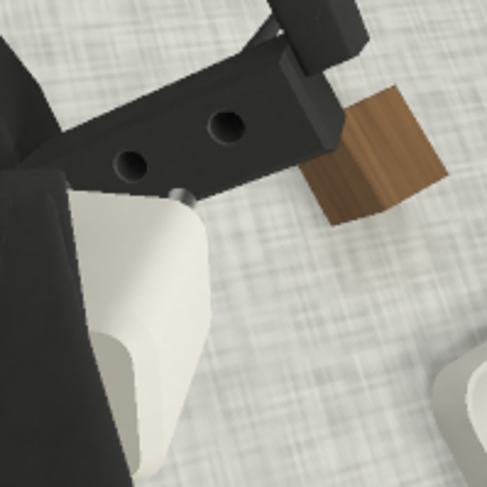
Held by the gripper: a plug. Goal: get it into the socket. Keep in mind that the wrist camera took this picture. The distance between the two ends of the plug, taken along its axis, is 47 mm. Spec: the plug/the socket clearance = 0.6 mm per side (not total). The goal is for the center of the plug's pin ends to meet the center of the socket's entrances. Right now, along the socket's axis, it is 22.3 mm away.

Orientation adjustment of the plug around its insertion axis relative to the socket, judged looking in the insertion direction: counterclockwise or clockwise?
counterclockwise

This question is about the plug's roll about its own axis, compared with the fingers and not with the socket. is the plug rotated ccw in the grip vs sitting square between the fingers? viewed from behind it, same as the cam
yes

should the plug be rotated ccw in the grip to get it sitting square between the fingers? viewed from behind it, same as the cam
no

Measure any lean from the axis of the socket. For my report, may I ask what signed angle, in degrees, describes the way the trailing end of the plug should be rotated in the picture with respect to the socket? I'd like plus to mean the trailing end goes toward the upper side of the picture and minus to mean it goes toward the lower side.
+2°

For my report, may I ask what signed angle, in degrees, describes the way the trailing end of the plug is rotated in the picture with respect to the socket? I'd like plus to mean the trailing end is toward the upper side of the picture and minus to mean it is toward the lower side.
-2°

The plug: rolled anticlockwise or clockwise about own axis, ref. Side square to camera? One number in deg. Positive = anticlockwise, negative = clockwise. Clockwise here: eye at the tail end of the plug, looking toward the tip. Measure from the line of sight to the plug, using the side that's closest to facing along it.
34

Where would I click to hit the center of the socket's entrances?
[177, 147]

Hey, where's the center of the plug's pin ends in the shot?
[119, 194]

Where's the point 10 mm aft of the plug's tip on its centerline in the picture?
[99, 224]

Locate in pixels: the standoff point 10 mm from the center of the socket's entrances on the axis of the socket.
[162, 168]

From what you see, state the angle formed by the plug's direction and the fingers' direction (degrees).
23°

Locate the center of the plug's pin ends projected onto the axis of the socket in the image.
[141, 196]

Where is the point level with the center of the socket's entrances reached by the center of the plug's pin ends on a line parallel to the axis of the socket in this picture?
[158, 146]

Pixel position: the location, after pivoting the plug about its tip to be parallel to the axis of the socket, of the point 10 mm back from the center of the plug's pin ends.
[98, 221]
